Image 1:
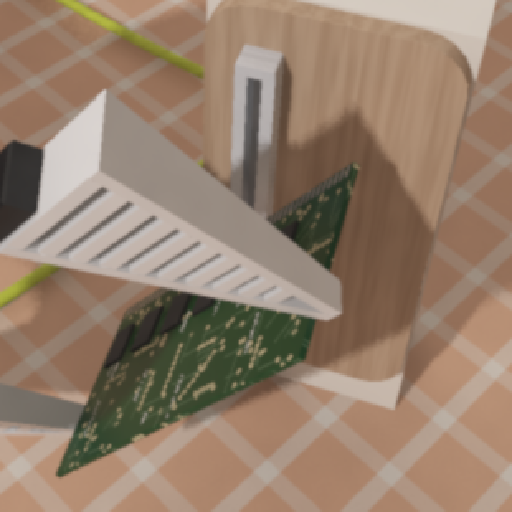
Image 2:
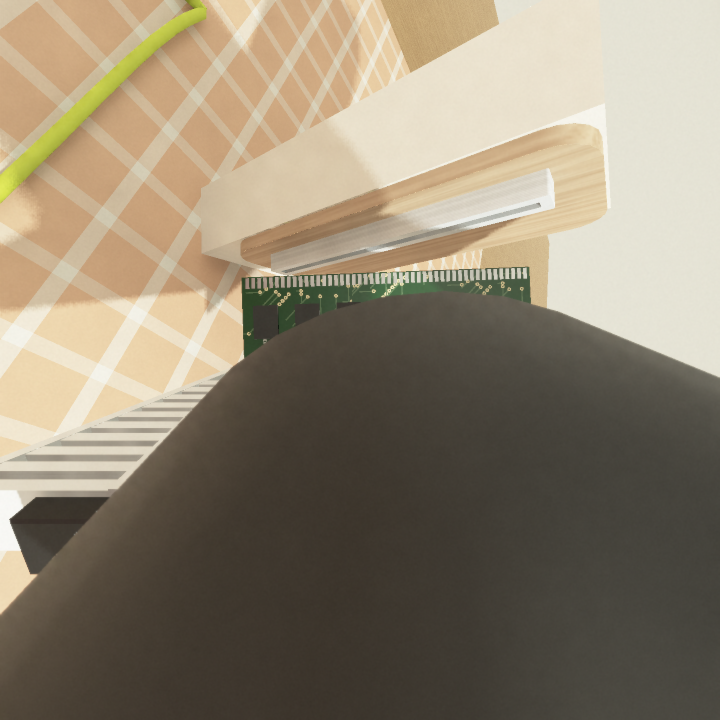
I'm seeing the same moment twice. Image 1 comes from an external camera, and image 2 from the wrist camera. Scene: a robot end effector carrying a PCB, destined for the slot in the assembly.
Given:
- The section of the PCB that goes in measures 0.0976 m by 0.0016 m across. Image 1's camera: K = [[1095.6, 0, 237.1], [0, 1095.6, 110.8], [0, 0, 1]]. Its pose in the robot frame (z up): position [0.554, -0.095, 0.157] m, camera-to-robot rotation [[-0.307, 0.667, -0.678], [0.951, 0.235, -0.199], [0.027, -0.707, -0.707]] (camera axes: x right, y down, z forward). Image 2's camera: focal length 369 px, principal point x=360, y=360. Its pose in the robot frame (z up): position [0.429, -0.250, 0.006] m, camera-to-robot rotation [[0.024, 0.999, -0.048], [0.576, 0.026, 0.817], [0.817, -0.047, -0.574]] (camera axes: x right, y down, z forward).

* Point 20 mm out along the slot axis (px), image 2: x=384, y=303
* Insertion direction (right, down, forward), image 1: [0.31, -0.67, 0.68]
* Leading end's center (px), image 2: x=385, y=272
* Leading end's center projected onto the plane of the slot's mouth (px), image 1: x=241, y=216
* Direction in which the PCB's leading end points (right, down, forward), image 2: [-0.04, -1.00, 0.02]
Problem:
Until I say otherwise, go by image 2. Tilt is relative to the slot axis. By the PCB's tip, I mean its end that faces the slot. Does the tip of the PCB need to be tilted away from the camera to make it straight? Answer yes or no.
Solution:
yes
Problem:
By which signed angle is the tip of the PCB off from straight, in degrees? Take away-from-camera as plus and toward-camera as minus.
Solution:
-2°
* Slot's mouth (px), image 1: x=247, y=221
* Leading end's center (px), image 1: x=228, y=245
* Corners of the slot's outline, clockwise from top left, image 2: x=281, y=270, x=536, y=203, x=538, y=207, x=287, y=272
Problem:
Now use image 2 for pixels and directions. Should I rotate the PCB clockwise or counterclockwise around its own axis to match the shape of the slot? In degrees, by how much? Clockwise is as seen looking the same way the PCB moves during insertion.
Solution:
35° counterclockwise
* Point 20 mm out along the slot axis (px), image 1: x=222, y=282
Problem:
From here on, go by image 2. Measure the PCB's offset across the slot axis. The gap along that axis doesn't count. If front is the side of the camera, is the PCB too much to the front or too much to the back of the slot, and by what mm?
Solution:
Too much to the front, 2.1 mm.
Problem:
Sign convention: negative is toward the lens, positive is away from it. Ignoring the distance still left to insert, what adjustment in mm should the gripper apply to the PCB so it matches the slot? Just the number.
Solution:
2.1
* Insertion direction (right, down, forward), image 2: [-0.02, -1.00, 0.05]
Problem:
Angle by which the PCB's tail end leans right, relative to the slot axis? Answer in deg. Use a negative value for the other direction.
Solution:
1
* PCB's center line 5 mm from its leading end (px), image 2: x=385, y=287
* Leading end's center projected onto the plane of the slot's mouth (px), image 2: x=384, y=243
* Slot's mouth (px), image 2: x=383, y=246
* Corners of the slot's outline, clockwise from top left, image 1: x=246, y=79, x=261, y=83, x=247, y=332, x=235, y=328
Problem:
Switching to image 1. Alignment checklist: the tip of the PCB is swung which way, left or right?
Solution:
left
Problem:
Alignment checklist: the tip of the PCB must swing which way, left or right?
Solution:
right
